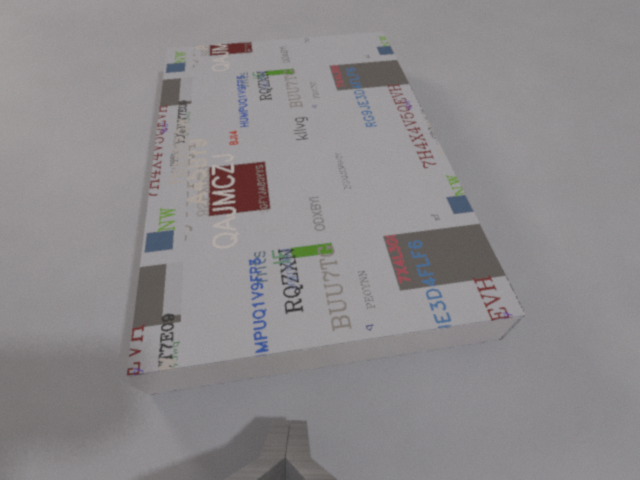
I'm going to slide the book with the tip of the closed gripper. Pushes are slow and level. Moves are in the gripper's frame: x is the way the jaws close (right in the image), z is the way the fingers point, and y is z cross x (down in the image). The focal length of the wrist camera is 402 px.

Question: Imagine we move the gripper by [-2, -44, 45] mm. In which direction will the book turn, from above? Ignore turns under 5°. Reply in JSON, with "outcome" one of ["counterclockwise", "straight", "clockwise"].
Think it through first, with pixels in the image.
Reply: The push goes from [290, 441] to [294, 282].
In the image, it goes mostly up.
The center of mass is at [298, 162]. Projected to the push's height, it's at [299, 167].
The push's line passes through the center of mass.
Pushing up, through the center of mass, slides it with almost no turn.
Answer: {"outcome": "straight"}
